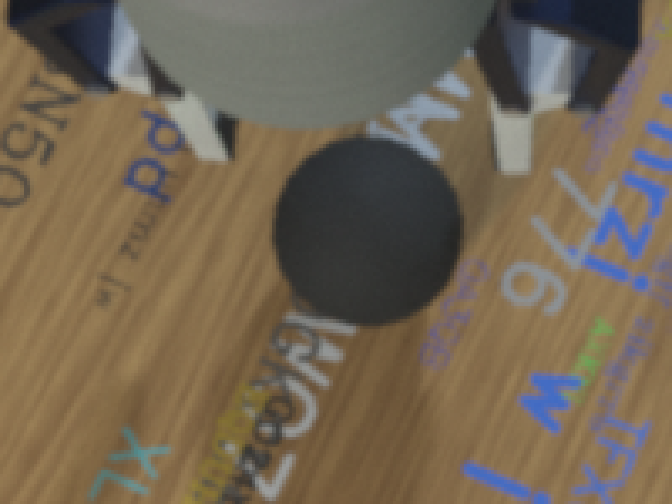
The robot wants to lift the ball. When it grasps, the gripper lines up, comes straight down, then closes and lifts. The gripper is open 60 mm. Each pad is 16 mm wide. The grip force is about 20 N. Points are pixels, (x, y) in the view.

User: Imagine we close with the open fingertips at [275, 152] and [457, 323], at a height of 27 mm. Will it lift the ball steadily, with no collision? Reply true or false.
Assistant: true
